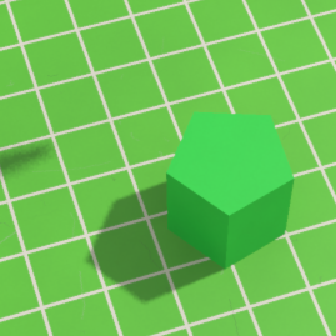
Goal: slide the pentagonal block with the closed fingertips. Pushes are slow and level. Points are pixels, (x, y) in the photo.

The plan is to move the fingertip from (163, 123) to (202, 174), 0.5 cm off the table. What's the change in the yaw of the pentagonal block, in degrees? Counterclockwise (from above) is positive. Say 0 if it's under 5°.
0

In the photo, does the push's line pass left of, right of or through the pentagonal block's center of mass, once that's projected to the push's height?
Through it
